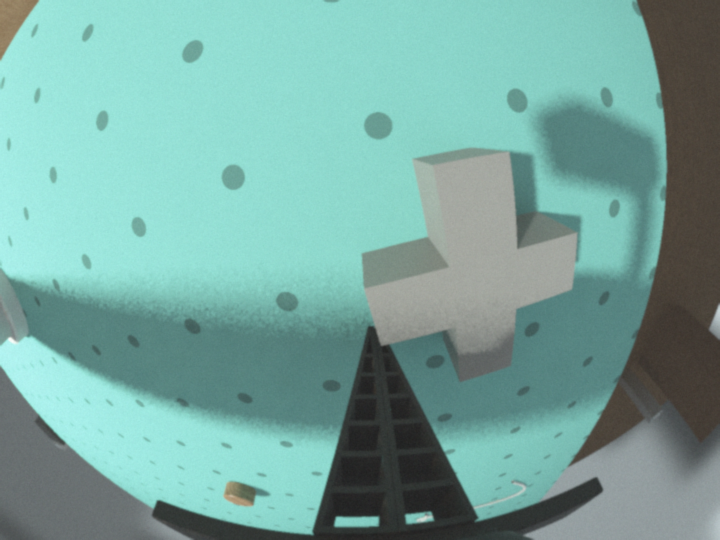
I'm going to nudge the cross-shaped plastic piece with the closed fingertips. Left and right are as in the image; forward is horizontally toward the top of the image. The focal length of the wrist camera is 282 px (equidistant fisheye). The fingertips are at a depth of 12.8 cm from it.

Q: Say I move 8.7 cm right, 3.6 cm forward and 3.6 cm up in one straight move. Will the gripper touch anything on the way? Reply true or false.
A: true
